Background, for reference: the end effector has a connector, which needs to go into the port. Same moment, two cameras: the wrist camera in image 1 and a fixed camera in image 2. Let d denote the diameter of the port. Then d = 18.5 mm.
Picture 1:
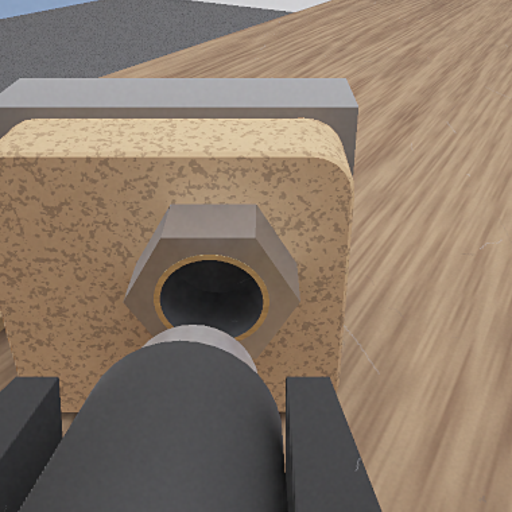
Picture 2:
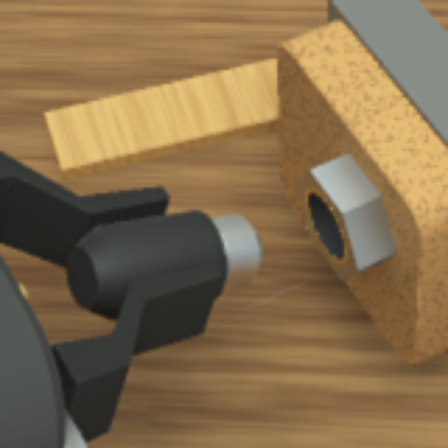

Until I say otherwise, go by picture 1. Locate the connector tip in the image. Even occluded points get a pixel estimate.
x=195, y=379
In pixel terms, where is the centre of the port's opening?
x=211, y=302
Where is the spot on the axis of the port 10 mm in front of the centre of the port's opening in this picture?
x=206, y=342
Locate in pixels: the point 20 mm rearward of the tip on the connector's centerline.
x=173, y=472
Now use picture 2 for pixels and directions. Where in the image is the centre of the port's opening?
x=326, y=226
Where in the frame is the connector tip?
x=248, y=247
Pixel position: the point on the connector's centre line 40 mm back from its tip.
x=110, y=272
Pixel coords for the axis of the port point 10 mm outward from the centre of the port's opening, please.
x=291, y=241
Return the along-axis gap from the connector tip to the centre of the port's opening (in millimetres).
22.4 mm
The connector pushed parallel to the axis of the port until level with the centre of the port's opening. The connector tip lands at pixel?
x=326, y=212
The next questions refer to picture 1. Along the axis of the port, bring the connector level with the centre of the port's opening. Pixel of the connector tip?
x=209, y=278
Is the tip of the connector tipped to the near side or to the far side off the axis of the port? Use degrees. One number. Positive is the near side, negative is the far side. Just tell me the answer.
-20.7
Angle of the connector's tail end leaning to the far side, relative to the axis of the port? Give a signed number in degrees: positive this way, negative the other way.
-20.7
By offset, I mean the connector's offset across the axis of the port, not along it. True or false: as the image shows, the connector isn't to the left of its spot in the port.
False
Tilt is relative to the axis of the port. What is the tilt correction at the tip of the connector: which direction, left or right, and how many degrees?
Left, 2.6°
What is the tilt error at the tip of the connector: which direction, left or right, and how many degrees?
Right, 2.6°
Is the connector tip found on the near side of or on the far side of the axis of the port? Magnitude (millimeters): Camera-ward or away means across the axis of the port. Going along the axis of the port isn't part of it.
Near side, 5.1 mm
